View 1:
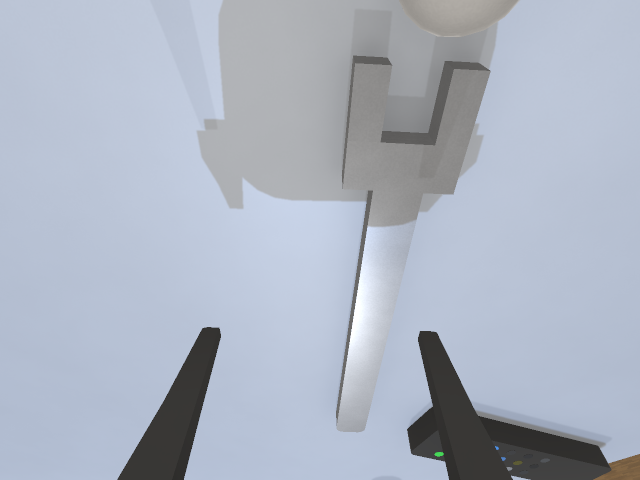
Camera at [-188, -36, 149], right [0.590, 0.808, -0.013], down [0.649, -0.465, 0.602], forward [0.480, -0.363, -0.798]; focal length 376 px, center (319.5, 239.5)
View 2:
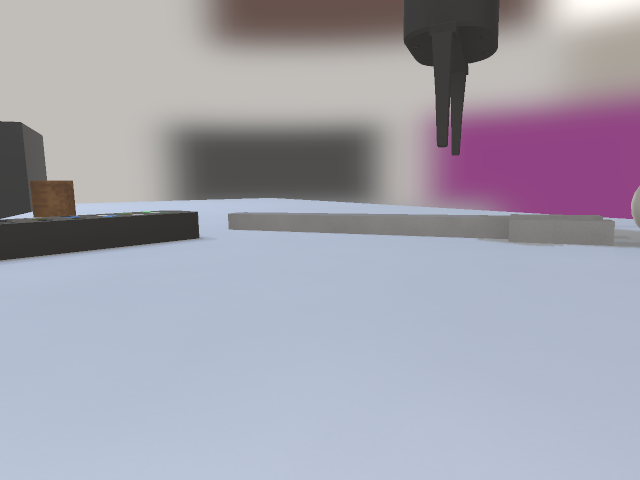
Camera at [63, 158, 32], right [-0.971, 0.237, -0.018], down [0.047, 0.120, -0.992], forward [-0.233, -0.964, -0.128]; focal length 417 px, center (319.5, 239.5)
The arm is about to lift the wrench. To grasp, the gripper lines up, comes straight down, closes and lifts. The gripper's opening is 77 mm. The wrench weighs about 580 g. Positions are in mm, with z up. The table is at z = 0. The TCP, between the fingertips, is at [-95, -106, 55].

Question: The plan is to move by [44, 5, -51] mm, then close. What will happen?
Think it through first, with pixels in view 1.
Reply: Open fingertips: [304, 297] and [445, 299]
Their height above the table: 4 mm
Way in: clear.
The fingers overlap it by 8 mm from their tips.
Width at the pads: 20 mm
Once gripped, the pads press on it head-on.
Weight: about 580 g
Center of mass: [374, 294], 6 mm horizontally from the middle of where it's gripped
The pads can hold that.
Answer: It's held firmly, and lifts cleanly.
